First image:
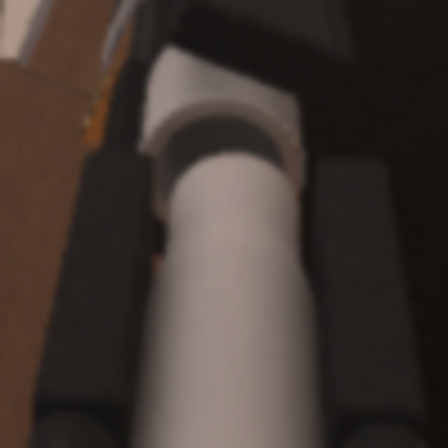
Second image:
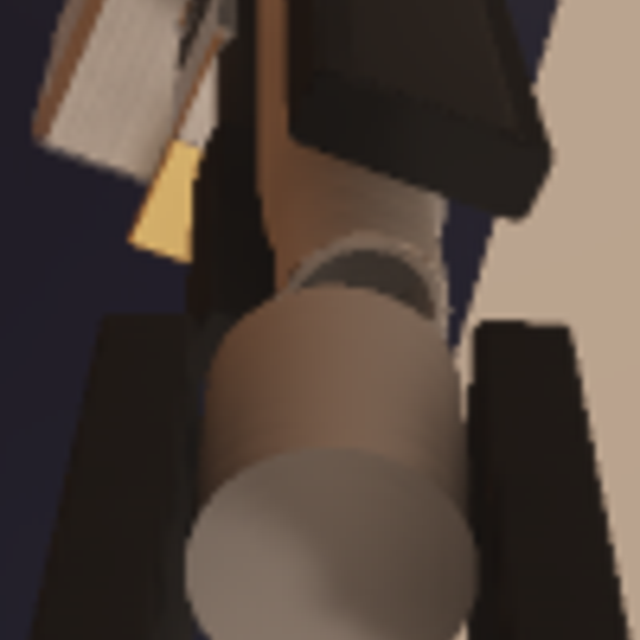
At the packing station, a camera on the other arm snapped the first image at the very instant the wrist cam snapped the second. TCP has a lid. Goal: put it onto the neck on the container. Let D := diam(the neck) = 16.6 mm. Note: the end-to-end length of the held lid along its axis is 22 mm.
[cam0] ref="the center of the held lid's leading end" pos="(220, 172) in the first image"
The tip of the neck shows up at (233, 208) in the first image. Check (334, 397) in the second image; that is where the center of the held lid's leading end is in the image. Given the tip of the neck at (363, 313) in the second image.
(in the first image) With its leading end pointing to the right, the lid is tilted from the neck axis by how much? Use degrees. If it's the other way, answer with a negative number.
1
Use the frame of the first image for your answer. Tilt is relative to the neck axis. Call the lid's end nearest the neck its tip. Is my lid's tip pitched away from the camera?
No.
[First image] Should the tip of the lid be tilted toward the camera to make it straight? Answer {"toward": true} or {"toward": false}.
{"toward": false}
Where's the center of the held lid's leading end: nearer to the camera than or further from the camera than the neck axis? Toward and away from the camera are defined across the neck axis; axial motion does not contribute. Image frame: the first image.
Further
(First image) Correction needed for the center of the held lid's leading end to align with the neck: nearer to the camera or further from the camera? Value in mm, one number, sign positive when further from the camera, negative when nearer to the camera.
-2.7
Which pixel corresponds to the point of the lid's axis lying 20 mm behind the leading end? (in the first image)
(221, 101)
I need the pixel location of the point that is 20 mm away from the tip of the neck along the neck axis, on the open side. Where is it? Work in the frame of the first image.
(236, 123)
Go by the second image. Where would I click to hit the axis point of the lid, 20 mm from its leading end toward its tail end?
(331, 554)
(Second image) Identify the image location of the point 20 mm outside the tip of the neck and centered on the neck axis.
(376, 449)
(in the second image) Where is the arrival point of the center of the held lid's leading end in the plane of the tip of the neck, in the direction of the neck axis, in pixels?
(329, 321)
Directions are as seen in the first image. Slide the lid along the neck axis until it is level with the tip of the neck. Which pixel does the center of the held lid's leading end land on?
(218, 225)
